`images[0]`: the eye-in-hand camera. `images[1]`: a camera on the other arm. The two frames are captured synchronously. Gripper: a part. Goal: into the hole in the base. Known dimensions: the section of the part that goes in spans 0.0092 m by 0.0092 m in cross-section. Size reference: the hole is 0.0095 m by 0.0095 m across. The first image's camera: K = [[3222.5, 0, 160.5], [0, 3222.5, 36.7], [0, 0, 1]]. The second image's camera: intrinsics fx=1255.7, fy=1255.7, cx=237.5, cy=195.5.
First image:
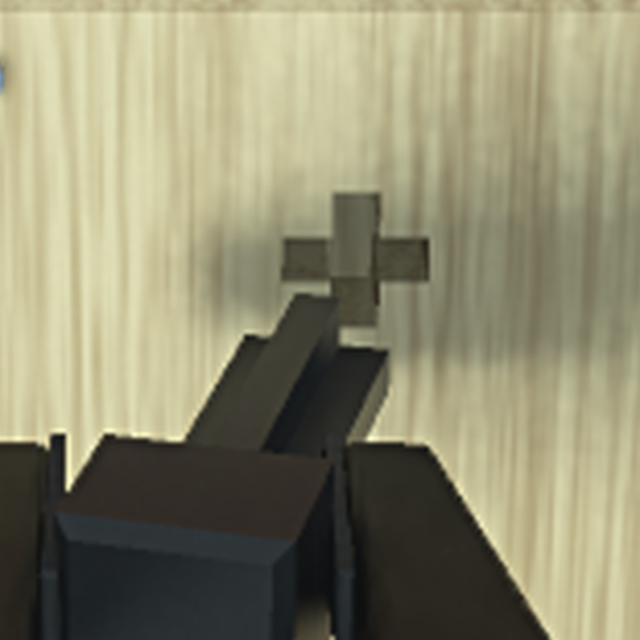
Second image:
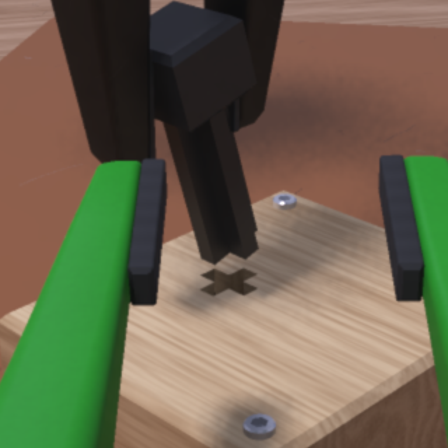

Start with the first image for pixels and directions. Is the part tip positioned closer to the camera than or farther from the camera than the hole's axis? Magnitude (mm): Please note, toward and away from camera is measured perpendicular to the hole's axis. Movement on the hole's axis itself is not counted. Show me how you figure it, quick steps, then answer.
The first image: leading end at (316, 362), hole at (355, 260)
The second image: leading end at (229, 244), hole at (228, 281)
Let g be the gap along the axis, d the offset away from the first image's camera, and s the offset to the right in the first image
s ≈ -3.2 mm
In the first image it looks 6.0 mm out along the axis: 0.4 g + 0.92 d + 0.02 s = 6.0
In the second image it looks 5.4 mm out along the axis: 0.88 g - 0.3 d + 0.37 s = 5.4
Solving: g = 8.5 mm, d = 2.9 mm
So: Farther, 2.9 mm
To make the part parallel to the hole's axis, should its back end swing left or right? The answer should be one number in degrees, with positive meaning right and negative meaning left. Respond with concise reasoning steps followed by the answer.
Leading end at (316, 362)
30 mm back along its center line: (198, 588)
If it were straight, that would be at (342, 599)
The difference has a component of 141.6 px left
At about 18.61 px/mm, that's 141.6 / 18.61 = 7.6 mm
Its back end leans asin(7.6 / 30) = 15° that way, so its leading end points right
So: 15
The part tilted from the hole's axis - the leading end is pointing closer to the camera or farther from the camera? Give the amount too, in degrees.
Farther, 2 deg
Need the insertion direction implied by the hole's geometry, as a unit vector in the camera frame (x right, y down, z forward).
[0.00, -0.33, 0.95]
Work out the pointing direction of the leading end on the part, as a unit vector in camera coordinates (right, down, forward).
[0.26, -0.31, 0.91]
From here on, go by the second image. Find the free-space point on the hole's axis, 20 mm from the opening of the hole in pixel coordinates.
(225, 160)
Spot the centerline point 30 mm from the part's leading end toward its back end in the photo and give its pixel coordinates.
(183, 68)
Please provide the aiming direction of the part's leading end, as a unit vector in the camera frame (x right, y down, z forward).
[0.20, 0.80, 0.57]
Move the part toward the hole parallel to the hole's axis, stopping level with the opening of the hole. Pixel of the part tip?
(230, 295)
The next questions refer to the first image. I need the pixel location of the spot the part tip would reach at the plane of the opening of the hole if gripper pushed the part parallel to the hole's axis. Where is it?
(310, 307)
